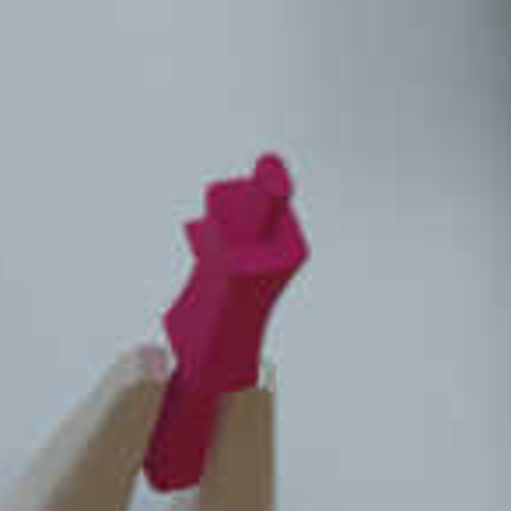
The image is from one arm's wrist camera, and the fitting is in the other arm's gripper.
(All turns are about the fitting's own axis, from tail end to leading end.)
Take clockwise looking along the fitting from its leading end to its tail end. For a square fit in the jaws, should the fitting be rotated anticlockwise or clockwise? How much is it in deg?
clockwise, 17 deg
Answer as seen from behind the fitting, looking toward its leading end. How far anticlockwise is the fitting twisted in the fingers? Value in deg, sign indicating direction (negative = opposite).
-17
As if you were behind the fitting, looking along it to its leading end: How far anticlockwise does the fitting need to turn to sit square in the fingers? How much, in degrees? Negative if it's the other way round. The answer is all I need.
17
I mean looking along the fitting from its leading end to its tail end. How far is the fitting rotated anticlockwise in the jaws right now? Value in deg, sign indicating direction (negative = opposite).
17
